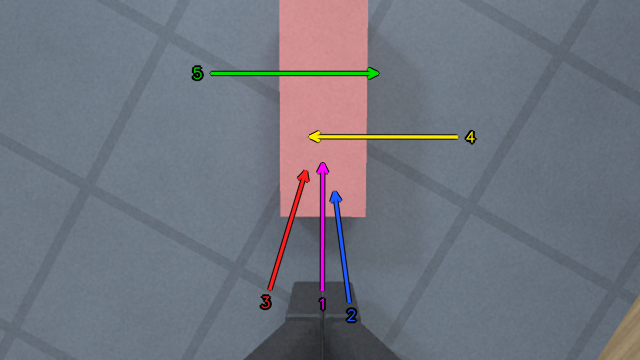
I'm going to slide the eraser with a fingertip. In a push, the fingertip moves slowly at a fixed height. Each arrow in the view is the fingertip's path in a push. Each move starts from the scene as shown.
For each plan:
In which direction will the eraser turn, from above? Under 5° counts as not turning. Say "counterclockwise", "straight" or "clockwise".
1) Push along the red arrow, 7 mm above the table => straight
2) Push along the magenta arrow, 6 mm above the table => straight
